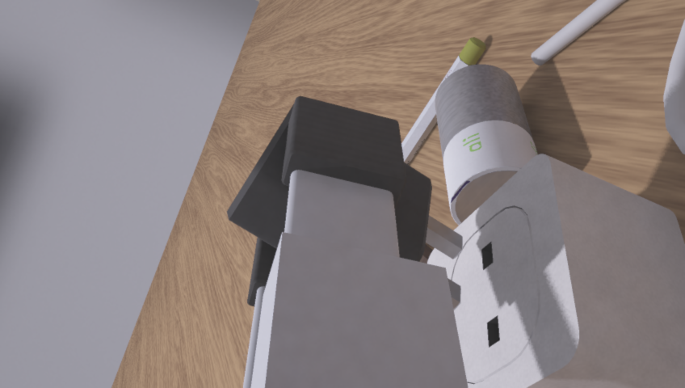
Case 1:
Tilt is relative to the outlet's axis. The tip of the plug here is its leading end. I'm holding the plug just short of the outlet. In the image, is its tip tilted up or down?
Down
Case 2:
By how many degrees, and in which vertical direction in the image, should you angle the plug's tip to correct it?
12° up
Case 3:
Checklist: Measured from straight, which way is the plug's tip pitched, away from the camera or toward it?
The tip is pitched 9° toward the camera.
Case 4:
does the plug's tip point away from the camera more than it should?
no
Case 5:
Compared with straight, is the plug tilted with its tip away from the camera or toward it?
It's tilted with its tip toward the camera.
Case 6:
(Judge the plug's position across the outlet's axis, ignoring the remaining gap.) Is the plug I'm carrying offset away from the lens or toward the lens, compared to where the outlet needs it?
It's offset away from the lens.
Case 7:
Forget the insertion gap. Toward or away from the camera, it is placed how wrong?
Too far away from the camera
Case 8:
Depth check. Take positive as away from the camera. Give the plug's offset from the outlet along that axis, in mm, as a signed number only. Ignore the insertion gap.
+3.7
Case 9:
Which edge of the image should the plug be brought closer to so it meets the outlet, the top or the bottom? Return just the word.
bottom
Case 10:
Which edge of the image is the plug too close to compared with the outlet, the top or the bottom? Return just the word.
top
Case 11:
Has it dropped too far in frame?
No
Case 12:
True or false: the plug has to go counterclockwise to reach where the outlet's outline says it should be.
False.
